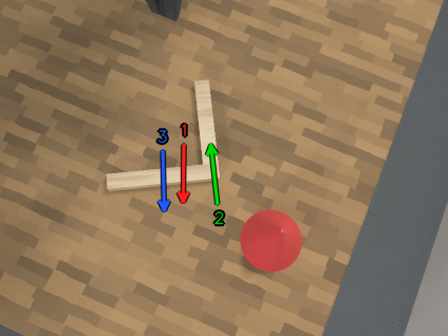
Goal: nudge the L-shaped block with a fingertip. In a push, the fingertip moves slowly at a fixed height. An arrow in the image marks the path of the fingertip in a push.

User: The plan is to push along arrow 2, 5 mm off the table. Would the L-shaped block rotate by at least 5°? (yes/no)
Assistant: yes
